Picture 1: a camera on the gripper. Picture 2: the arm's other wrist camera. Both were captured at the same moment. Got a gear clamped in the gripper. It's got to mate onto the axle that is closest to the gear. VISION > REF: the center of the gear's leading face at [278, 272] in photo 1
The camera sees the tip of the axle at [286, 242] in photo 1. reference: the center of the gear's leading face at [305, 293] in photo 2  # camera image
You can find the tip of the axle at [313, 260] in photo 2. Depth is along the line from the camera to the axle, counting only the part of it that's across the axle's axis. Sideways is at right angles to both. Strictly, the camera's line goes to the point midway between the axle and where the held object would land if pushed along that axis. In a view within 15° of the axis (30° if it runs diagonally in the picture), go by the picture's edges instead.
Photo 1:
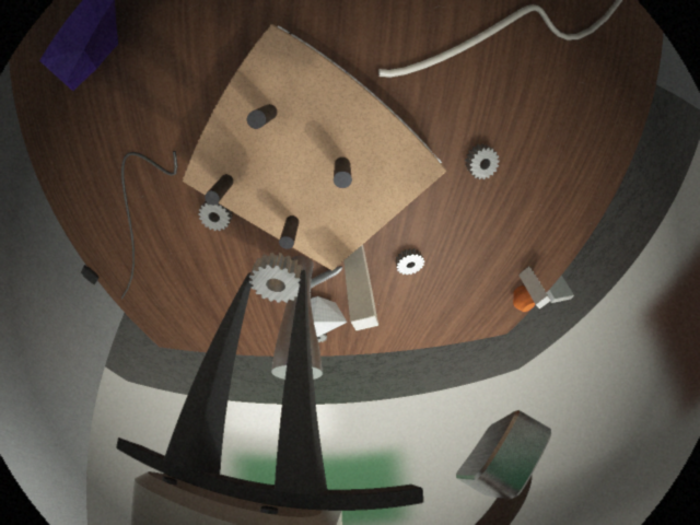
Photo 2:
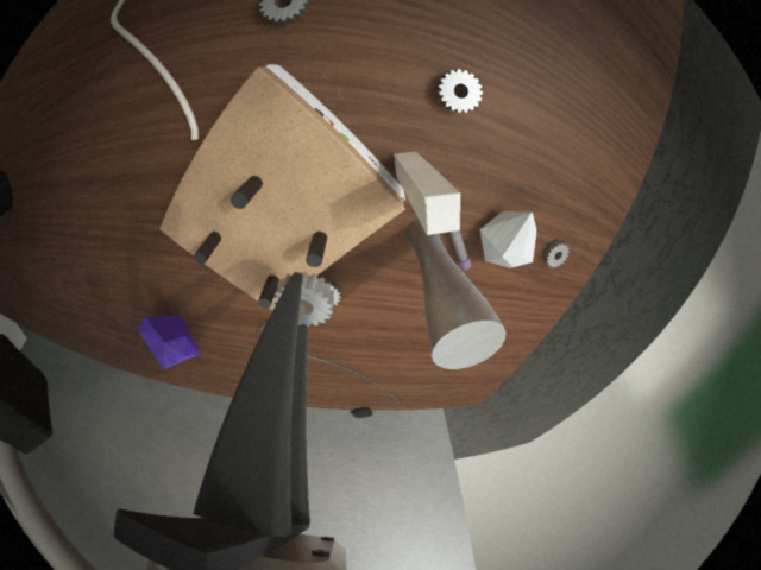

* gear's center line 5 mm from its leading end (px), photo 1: [277, 278]
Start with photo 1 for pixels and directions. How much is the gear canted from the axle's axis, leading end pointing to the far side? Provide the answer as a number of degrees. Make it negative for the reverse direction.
0
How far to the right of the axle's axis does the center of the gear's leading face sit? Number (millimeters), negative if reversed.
-0.2
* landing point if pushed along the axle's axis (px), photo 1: [286, 242]
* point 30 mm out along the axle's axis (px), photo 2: [305, 296]
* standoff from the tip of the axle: 27.3 mm
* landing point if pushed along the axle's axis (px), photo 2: [313, 261]
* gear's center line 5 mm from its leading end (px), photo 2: [304, 300]
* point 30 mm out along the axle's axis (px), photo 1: [278, 275]
